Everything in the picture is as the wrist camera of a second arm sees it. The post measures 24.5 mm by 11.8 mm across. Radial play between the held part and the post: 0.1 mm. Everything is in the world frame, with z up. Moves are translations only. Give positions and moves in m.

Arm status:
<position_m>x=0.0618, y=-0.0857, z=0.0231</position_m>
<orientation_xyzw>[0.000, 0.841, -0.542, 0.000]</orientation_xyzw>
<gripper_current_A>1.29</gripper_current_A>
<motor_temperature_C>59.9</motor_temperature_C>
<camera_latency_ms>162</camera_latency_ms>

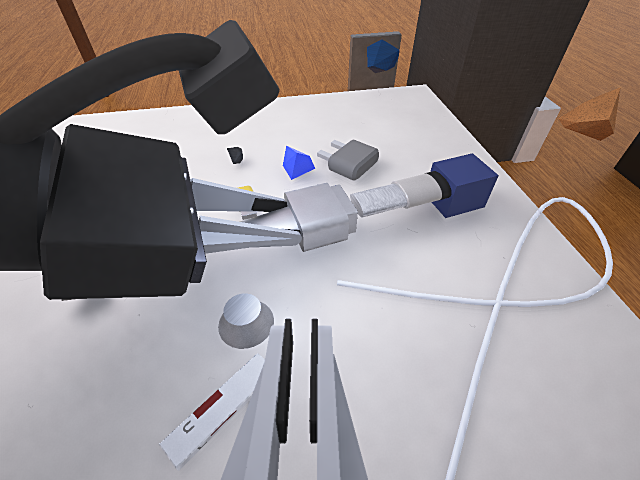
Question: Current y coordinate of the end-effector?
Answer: -0.0857

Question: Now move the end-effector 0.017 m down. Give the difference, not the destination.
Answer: x=0.0000, y=0.0000, z=-0.0170
